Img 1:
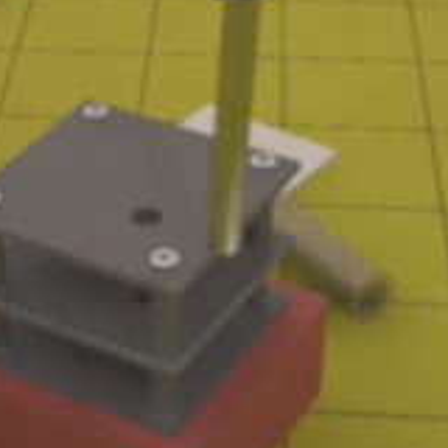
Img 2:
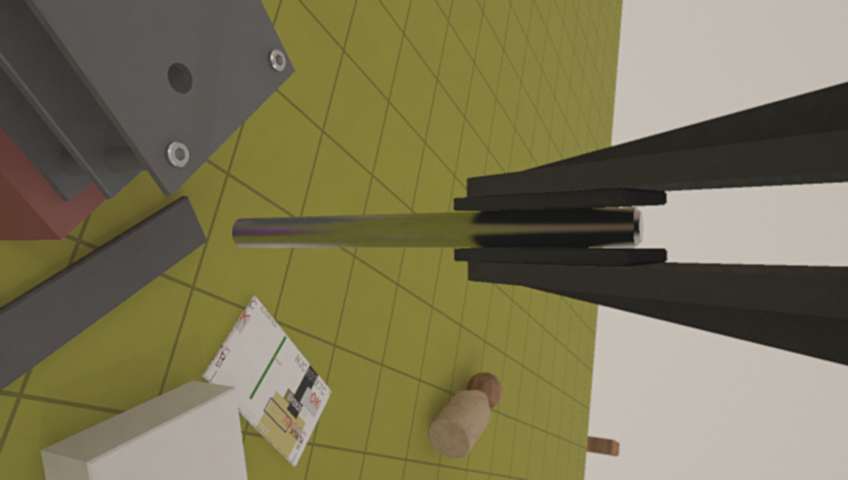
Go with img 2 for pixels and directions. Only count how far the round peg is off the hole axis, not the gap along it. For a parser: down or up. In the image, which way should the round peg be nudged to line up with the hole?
up
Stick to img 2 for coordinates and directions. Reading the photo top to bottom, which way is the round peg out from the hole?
Toward the bottom
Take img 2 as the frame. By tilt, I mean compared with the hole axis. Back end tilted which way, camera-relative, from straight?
Away from the camera.
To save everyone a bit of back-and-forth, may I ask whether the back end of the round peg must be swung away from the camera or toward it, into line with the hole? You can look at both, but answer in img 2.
Toward
